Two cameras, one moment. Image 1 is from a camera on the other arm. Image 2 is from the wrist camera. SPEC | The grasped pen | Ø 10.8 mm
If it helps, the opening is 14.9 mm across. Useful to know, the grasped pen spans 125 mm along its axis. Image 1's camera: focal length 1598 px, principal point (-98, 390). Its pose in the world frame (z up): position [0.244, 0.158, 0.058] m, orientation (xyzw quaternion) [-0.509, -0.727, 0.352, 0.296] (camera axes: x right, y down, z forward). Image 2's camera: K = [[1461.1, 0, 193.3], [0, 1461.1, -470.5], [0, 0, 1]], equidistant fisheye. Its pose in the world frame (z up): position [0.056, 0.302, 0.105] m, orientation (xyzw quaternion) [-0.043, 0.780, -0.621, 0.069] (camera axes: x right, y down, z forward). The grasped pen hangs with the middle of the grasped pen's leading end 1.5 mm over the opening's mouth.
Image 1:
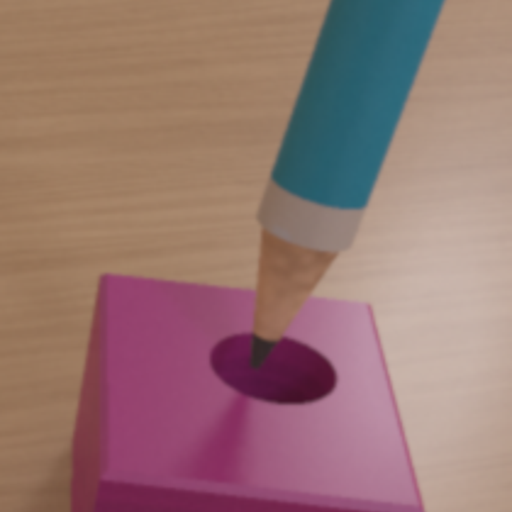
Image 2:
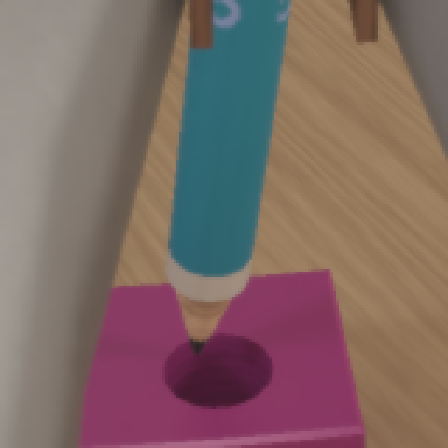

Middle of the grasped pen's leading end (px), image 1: (254, 366)
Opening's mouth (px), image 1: (273, 367)
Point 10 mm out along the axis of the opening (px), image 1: (291, 294)
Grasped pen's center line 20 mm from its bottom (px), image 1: (312, 207)
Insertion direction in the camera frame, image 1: [-0.07, 0.81, 0.58]
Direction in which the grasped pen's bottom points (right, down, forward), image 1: [-0.21, 0.86, 0.47]
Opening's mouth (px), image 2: (217, 370)
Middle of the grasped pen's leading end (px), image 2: (196, 350)
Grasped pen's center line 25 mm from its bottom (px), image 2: (212, 232)
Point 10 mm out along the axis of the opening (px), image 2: (214, 319)
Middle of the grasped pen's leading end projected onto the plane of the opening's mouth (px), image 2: (197, 358)
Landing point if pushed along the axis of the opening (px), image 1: (251, 377)
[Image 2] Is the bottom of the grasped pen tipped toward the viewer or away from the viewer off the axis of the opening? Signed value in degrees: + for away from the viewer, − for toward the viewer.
7
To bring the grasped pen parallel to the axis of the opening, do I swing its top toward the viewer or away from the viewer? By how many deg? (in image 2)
Away, 7°
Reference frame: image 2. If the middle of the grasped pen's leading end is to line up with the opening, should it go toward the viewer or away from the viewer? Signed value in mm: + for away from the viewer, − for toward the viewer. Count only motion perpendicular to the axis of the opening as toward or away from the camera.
-2.6
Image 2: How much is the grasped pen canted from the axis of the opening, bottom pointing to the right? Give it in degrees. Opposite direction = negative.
-7
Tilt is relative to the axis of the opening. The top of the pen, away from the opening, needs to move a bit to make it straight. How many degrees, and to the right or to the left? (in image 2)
7° to the left
